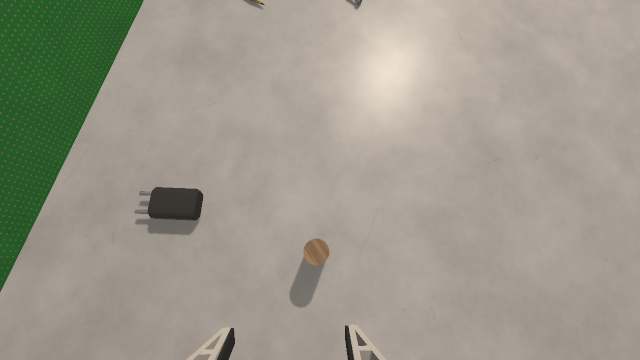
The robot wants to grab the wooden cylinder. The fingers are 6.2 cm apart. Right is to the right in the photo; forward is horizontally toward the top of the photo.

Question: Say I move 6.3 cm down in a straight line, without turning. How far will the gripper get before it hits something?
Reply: All the way
